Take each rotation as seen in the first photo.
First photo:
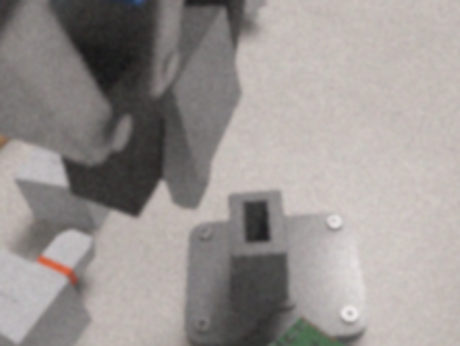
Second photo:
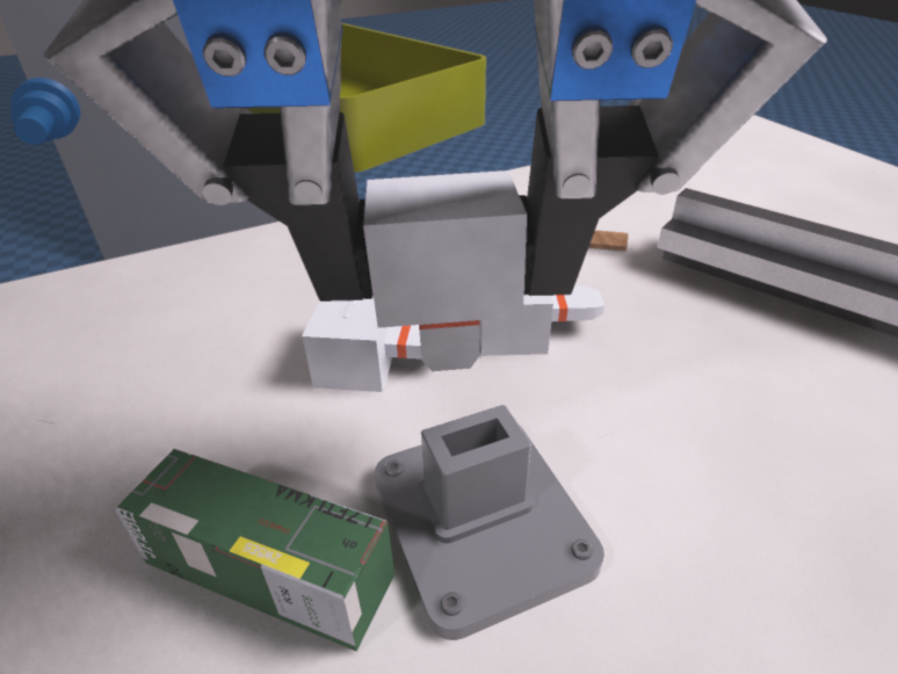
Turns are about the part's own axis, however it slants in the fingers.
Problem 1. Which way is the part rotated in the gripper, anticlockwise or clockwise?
anticlockwise
